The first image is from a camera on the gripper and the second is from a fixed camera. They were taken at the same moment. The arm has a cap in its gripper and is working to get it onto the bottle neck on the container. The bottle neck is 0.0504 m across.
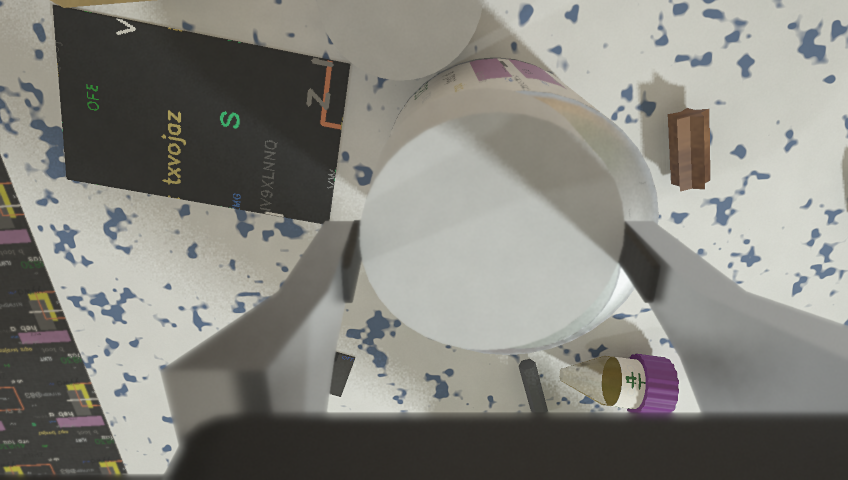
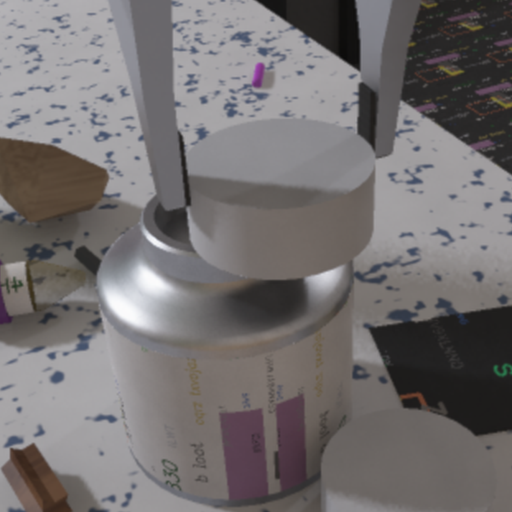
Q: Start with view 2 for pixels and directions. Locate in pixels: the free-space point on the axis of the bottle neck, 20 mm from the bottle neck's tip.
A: (213, 153)
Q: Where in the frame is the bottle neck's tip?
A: (218, 209)
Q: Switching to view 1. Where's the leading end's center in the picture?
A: (482, 201)
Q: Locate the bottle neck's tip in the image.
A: (526, 273)
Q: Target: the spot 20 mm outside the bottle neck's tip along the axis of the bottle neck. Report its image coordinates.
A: (540, 314)
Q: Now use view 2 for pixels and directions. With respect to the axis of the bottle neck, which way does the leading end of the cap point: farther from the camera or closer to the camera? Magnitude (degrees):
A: Closer, 1.0 deg
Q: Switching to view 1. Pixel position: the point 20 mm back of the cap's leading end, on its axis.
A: (489, 237)
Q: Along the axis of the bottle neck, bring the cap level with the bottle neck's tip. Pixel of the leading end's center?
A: (481, 199)
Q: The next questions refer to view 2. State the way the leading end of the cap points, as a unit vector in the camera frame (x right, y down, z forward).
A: [0.06, 0.80, 0.60]
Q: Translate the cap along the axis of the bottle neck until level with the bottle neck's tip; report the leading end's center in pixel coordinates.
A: (281, 233)
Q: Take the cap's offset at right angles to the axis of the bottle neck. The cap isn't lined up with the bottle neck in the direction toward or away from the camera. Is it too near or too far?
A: Too near
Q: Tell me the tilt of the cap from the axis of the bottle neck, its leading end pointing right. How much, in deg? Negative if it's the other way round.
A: -0.2
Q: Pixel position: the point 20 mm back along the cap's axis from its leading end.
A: (278, 168)
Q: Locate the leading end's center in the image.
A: (281, 227)
